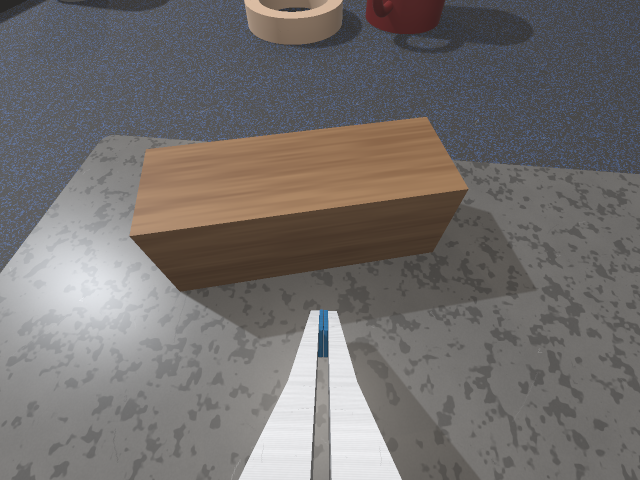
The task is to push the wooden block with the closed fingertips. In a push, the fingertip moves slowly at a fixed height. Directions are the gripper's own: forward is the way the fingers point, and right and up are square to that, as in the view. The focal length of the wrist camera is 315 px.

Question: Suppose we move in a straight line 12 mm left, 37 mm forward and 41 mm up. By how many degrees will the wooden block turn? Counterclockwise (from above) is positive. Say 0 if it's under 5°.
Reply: 0

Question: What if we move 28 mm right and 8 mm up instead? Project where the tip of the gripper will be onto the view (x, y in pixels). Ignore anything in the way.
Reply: (384, 306)

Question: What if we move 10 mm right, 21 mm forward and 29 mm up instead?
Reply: (342, 253)

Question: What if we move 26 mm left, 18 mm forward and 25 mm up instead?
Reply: (273, 261)

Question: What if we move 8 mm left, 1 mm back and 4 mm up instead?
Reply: (305, 314)

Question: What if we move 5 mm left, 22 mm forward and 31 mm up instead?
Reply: (315, 248)

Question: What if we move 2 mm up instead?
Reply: (323, 317)

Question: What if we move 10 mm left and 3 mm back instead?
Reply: (302, 324)
